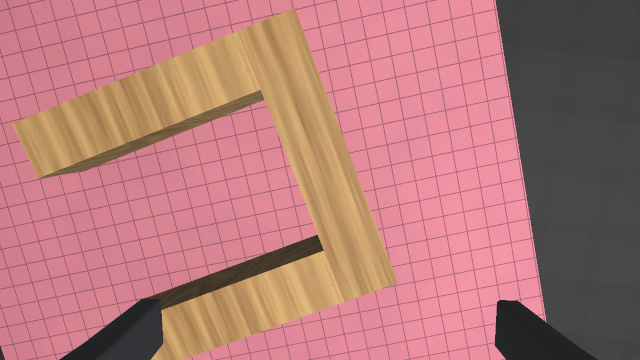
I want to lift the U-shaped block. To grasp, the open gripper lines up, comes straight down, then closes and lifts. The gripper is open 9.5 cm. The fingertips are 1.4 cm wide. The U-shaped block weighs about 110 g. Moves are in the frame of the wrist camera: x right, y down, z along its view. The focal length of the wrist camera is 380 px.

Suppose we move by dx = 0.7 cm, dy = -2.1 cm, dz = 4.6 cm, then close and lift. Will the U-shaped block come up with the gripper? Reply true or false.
true

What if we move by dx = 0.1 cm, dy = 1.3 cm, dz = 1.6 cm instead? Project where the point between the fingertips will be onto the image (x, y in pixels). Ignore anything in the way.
(328, 343)

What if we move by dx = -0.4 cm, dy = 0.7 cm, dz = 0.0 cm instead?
(313, 348)

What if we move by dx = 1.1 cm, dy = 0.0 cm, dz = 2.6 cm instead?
(358, 295)

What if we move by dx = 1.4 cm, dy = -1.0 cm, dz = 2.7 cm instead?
(365, 267)

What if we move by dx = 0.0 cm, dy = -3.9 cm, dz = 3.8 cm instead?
(325, 185)
